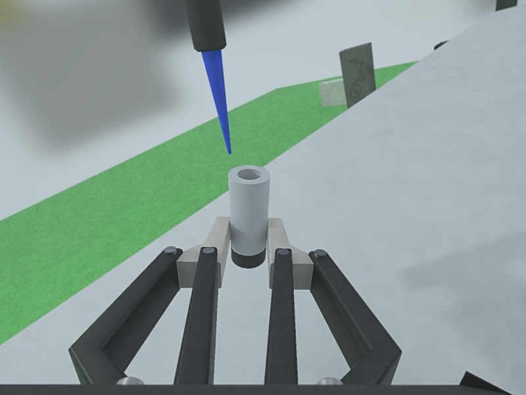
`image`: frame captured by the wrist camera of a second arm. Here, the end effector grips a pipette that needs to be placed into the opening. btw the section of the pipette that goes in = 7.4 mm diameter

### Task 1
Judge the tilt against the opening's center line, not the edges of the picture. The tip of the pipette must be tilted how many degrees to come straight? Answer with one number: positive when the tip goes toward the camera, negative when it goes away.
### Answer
+3°

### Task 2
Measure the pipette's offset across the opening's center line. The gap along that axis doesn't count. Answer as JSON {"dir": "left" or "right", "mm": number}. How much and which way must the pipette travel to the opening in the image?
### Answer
{"dir": "right", "mm": 8.8}

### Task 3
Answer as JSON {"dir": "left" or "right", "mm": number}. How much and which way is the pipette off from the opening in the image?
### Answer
{"dir": "left", "mm": 8.8}

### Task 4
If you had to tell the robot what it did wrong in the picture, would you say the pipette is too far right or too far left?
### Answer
I'd say it's too far left.

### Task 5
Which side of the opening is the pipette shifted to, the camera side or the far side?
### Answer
The far side, 2.9 mm.

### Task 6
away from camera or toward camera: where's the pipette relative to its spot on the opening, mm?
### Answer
away from camera, 2.9 mm

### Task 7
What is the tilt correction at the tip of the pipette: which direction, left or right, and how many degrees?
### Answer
Left, 8°

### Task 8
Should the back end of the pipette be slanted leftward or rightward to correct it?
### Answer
It should be slanted rightward.
